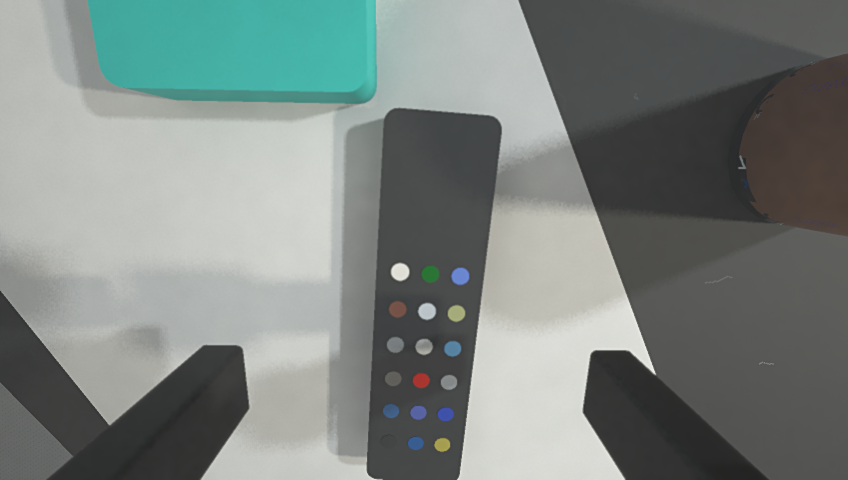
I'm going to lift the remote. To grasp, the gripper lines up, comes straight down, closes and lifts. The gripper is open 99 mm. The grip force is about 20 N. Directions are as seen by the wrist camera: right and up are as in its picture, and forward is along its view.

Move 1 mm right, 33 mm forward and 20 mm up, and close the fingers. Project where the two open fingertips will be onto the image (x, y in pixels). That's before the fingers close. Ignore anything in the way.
(294, 290) and (547, 294)

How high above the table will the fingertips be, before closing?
21 mm

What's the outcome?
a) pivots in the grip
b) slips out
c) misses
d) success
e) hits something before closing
c

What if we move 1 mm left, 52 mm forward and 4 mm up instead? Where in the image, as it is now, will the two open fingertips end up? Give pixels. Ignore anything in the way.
(306, 321) and (528, 324)

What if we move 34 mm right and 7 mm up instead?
(364, 351) and (696, 356)
